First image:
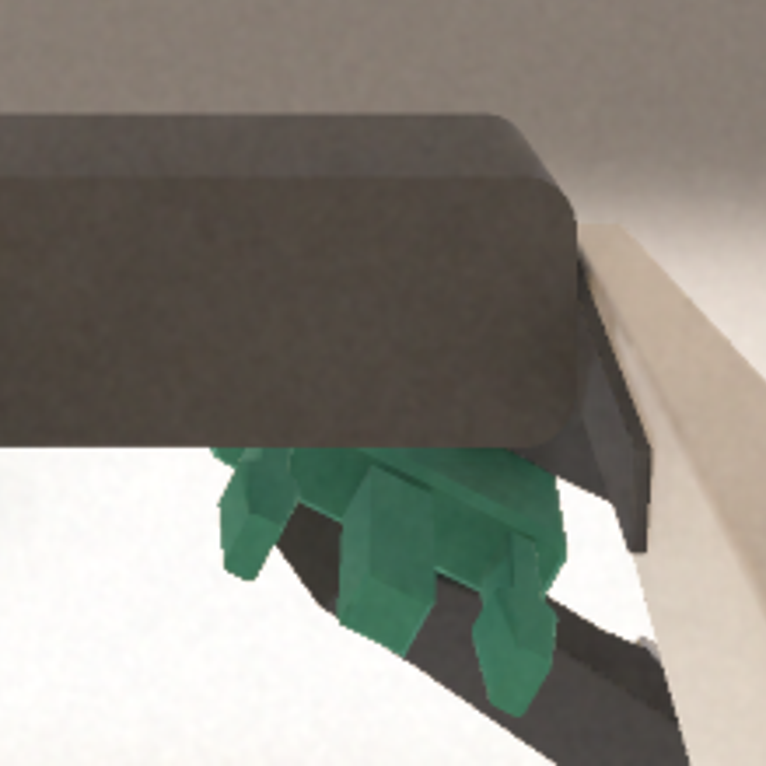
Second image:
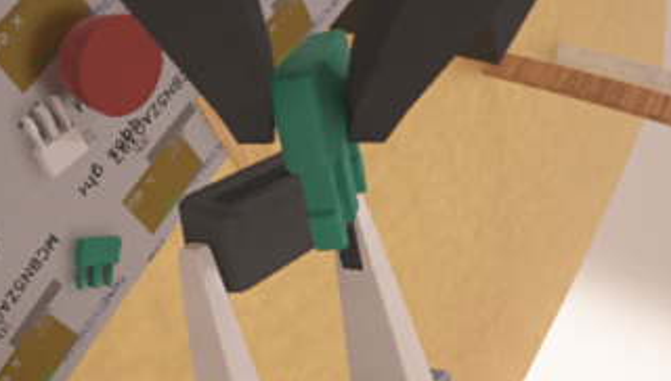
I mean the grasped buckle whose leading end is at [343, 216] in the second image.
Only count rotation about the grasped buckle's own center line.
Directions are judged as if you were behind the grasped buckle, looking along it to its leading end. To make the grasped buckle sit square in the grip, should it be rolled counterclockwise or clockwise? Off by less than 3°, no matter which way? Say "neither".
counterclockwise
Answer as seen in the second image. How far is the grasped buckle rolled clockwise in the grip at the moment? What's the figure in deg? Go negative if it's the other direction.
13
